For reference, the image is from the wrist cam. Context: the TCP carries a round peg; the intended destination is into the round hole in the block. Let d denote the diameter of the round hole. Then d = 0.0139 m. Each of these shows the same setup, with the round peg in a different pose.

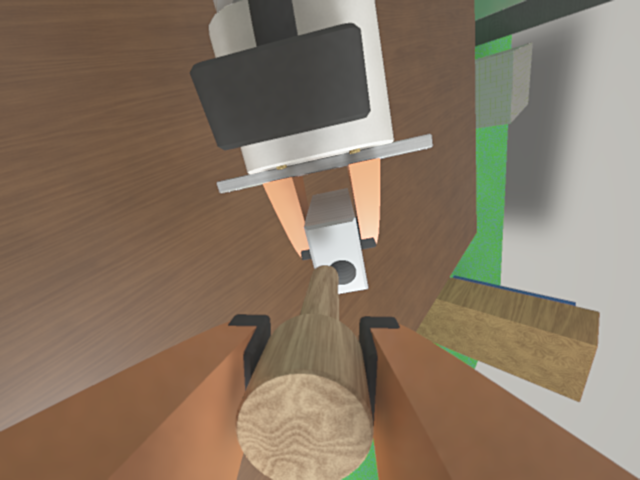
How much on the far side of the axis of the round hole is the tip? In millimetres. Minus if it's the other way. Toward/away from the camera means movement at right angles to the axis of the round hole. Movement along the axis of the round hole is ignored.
-5.5

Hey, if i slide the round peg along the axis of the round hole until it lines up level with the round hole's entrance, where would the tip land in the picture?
(325, 262)

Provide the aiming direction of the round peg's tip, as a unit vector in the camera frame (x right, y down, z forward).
[0.03, -0.18, 0.98]

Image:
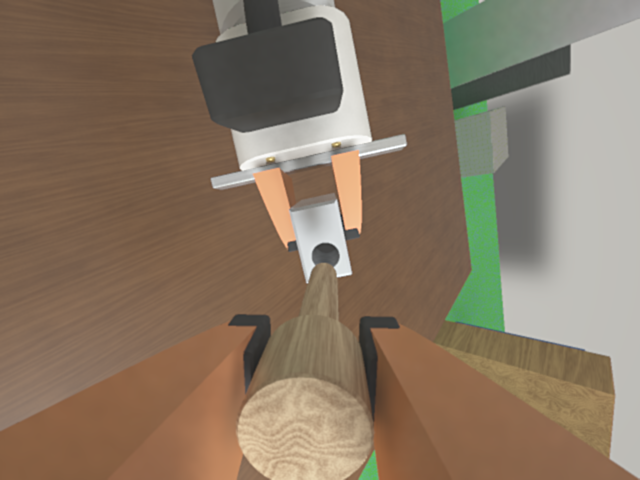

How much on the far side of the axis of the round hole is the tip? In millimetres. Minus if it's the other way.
2.9

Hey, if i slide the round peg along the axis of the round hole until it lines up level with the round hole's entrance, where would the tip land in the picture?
(324, 261)

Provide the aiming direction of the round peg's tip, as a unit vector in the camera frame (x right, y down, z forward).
[0.03, -0.20, 0.98]

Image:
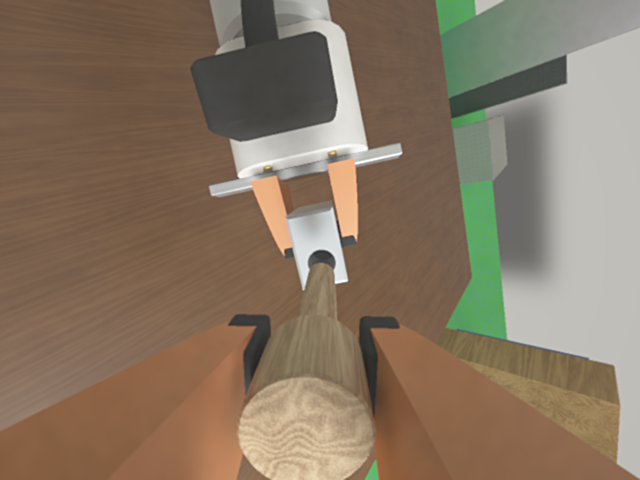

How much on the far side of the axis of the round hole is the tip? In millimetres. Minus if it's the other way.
-0.2

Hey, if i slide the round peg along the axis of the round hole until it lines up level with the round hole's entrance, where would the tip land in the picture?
(322, 263)

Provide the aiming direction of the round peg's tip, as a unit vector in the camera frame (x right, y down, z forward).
[0.01, -0.20, 0.98]

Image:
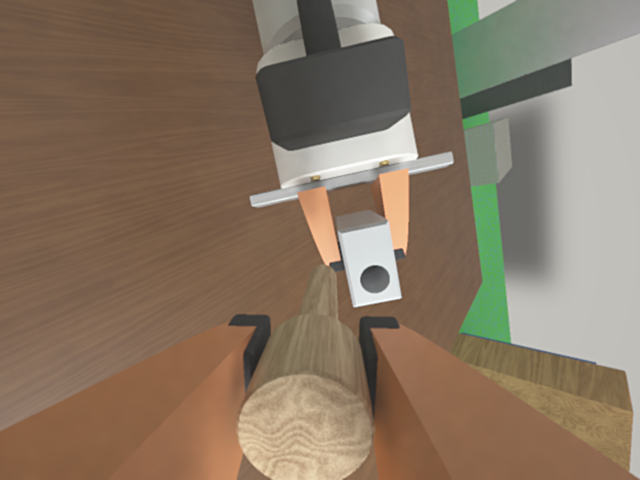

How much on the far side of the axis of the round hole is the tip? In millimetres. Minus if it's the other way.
-9.6

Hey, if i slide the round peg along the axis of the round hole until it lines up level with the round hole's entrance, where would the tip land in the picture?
(323, 269)

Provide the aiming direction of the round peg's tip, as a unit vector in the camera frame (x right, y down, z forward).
[0.02, -0.19, 0.98]

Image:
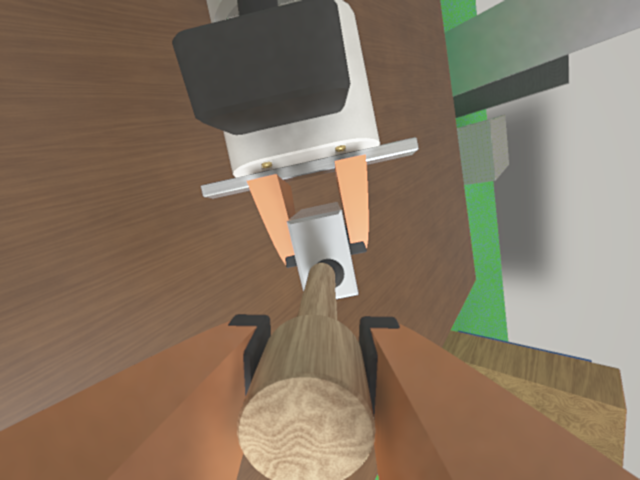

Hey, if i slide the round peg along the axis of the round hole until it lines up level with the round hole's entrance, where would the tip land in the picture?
(321, 274)

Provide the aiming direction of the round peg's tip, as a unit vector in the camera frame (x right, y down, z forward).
[0.01, -0.20, 0.98]

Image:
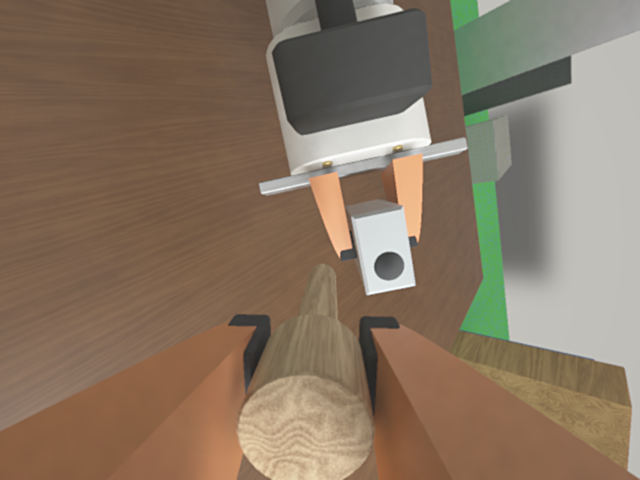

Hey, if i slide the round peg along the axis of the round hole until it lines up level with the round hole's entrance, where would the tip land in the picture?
(323, 269)

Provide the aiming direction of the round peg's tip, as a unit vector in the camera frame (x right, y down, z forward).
[0.02, -0.19, 0.98]
